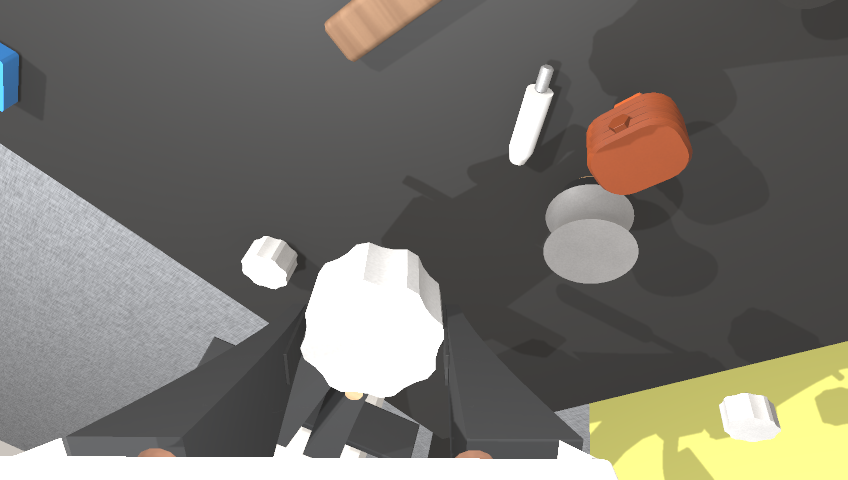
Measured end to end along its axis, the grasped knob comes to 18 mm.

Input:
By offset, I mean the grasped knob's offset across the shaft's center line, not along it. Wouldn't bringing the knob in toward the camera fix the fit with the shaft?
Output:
No
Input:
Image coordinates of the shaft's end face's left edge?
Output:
(344, 391)
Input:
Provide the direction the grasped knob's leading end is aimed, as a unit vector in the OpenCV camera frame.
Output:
[-0.02, -0.43, 0.90]
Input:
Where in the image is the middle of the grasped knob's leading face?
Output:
(377, 298)
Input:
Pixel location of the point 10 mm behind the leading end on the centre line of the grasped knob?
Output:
(374, 321)
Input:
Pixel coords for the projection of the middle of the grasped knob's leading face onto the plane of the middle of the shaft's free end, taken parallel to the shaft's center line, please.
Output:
(377, 296)
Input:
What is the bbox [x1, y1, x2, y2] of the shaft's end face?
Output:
[344, 385, 363, 400]
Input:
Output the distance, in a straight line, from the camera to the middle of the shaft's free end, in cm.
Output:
14.9 cm
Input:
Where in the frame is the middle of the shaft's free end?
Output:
(353, 392)
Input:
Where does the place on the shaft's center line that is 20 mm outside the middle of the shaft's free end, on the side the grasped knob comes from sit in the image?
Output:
(344, 448)
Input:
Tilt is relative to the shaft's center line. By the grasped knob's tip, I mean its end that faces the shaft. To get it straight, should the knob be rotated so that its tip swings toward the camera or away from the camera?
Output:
Away from the camera
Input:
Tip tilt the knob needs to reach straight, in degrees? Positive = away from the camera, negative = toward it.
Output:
+2°
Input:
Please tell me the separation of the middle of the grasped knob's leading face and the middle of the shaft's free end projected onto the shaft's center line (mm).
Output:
0.9 mm
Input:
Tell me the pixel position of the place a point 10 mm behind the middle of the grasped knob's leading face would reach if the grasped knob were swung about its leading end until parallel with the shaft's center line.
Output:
(374, 319)
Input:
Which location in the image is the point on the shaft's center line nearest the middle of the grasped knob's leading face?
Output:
(353, 395)
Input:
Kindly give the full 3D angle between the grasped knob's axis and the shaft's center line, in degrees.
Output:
3°
